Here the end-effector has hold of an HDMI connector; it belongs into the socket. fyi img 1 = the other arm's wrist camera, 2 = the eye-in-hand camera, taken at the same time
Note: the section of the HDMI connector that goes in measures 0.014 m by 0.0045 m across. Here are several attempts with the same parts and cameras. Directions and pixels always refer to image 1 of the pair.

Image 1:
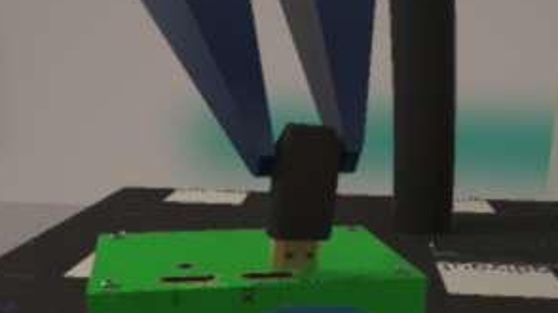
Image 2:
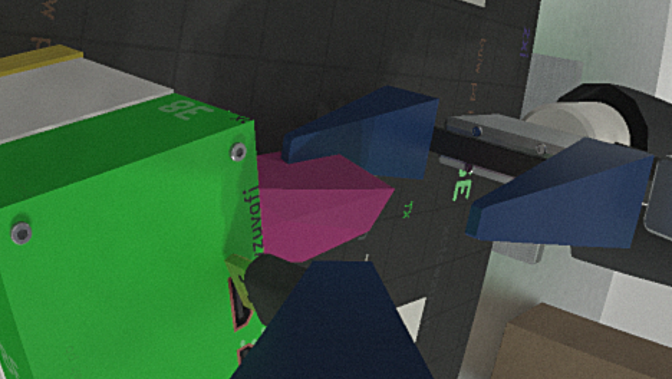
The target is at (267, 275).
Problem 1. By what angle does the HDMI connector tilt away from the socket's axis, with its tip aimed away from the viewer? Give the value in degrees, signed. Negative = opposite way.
-1
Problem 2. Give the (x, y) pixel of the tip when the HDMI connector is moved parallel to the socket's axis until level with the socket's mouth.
(294, 273)

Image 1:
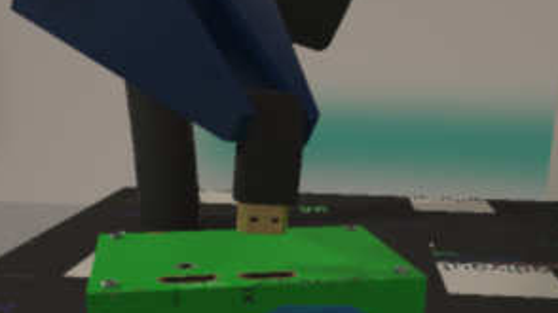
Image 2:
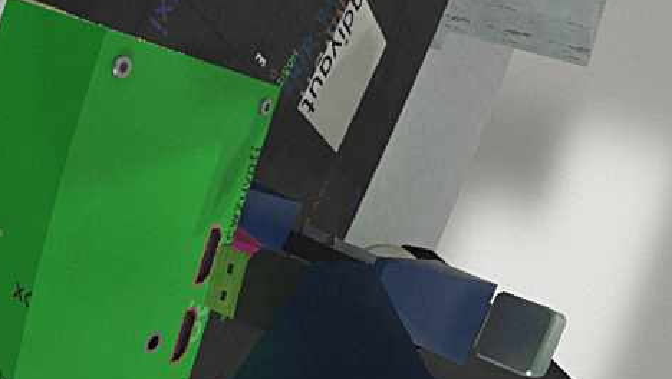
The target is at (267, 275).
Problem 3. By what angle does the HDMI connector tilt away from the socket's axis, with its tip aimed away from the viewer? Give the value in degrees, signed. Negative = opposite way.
0
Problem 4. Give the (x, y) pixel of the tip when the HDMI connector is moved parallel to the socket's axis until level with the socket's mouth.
(261, 264)
